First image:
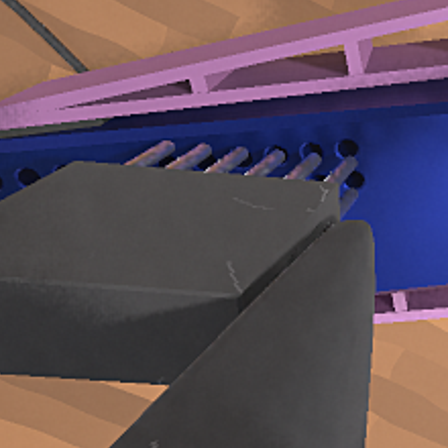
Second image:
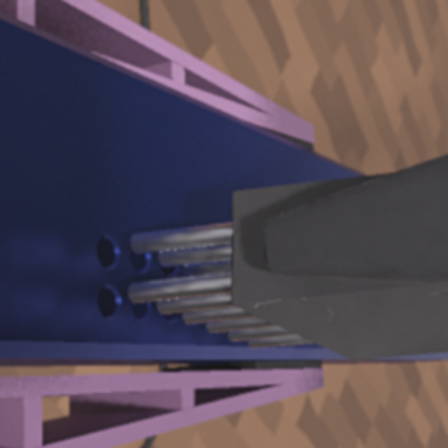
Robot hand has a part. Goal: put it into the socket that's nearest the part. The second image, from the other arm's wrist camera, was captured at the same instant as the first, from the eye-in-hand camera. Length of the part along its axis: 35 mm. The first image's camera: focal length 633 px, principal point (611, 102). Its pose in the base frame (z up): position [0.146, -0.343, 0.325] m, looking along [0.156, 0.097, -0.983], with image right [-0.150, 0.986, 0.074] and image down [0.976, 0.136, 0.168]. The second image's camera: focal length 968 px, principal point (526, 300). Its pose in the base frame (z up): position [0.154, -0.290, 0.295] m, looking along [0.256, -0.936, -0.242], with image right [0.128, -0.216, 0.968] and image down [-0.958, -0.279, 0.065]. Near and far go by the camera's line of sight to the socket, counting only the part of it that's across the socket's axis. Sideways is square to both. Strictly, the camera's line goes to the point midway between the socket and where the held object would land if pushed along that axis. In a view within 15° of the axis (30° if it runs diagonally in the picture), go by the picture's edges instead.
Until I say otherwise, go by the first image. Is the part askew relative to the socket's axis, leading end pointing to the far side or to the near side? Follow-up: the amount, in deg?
5° to the near side
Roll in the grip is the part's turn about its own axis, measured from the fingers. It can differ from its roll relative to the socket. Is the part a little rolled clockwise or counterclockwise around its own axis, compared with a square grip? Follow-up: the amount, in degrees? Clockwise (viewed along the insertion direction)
9° clockwise
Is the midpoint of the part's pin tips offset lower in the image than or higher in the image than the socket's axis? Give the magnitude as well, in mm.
0.4 mm higher
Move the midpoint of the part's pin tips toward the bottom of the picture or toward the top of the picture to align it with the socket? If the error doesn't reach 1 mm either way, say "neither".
neither
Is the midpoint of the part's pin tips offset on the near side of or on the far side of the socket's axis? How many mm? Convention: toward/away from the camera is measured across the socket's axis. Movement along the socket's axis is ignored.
2.0 mm to the near side
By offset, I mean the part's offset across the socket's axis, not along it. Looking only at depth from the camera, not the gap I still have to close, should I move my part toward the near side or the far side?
Toward the far side.
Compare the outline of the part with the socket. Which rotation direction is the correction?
Counterclockwise
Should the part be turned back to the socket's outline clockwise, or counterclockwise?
counterclockwise
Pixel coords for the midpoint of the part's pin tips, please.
(261, 170)
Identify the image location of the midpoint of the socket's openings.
(262, 173)
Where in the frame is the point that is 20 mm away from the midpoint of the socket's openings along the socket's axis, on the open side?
(191, 242)
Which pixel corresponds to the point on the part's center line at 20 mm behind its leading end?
(171, 247)
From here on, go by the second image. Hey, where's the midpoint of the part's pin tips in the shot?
(200, 297)
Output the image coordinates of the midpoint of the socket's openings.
(184, 286)
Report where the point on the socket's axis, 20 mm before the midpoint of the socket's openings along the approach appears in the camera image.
(345, 272)
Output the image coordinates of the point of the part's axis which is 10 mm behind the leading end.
(284, 288)
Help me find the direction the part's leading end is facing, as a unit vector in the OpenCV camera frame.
[-0.98, 0.10, 0.16]
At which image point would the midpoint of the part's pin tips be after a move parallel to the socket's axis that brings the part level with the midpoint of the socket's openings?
(177, 299)
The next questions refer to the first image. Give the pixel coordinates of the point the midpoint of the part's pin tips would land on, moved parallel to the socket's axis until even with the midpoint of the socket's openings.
(269, 162)
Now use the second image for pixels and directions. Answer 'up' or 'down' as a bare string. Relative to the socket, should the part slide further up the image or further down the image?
up
